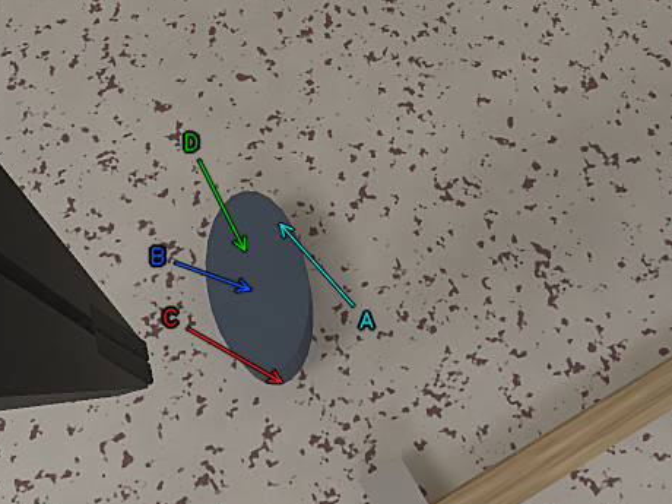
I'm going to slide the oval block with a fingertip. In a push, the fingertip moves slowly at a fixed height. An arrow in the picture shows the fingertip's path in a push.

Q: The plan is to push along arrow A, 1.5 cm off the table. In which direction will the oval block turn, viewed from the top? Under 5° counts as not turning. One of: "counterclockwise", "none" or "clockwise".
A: counterclockwise
